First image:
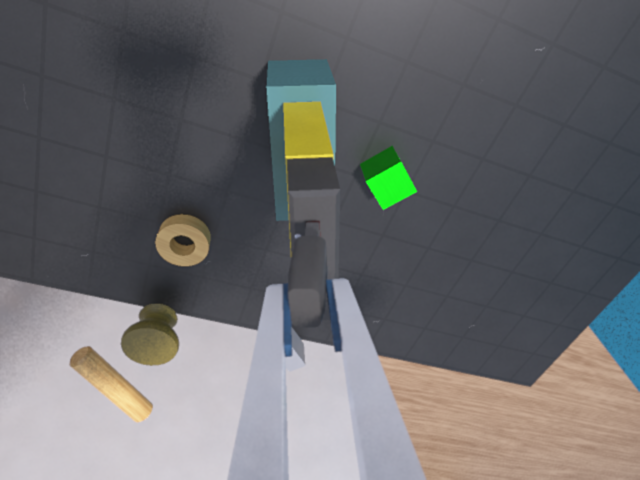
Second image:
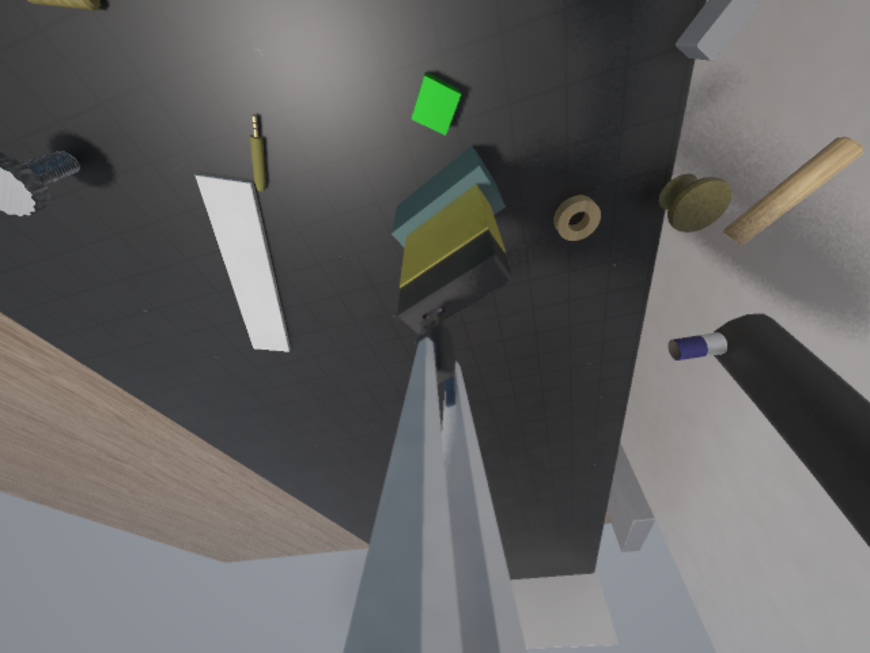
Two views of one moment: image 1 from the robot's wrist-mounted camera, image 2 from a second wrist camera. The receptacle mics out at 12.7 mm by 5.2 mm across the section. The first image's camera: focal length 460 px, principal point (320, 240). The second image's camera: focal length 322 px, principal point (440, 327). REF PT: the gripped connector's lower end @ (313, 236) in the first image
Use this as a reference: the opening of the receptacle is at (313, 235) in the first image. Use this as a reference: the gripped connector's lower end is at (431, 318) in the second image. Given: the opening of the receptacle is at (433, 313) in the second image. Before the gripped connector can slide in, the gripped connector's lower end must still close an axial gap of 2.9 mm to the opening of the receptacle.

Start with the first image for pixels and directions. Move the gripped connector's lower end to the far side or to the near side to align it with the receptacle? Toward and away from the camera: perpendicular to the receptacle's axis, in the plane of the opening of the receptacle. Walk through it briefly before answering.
The first image: leading end at (313, 236), receptacle at (313, 235)
The second image: leading end at (431, 318), receptacle at (433, 313)
Let g be the gap along the axis, d the offset away from the first image's camera, and s the offset to the right in the first image
s ≈ 0.2 mm
In the first image it looks 0.4 mm out along the axis: 0.56 g + 0.83 d = 0.4
In the second image it looks 2.6 mm out along the axis: 0.65 g - 0.52 d - 0.56 s = 2.6
Solving: g = 3.0 mm, d = -1.5 mm
Answer: Far side
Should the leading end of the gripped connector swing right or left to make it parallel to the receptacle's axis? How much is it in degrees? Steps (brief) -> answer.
Leading end at (313, 236)
30 mm back along its center line: (306, 294)
If it were straight, that would be at (320, 293)
The difference has a component of 13.7 px left
At about 3.39 px/mm, that's 13.7 / 3.39 = 4.0 mm
Its rear end leans asin(4.0 / 30) = 8° that way, so its leading end points right
Answer: 8° left
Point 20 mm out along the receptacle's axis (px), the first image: (317, 270)
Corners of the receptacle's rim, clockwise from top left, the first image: (305, 221), (320, 220), (320, 249), (306, 250)
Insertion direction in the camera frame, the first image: [-0.08, -0.57, 0.82]
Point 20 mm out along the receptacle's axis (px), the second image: (433, 340)
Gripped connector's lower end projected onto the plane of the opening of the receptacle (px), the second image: (431, 314)
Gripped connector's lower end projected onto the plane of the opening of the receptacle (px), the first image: (313, 232)
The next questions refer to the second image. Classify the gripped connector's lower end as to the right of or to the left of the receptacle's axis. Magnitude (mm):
1.3 mm left
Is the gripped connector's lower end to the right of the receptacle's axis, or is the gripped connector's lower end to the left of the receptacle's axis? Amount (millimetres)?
1.3 mm left
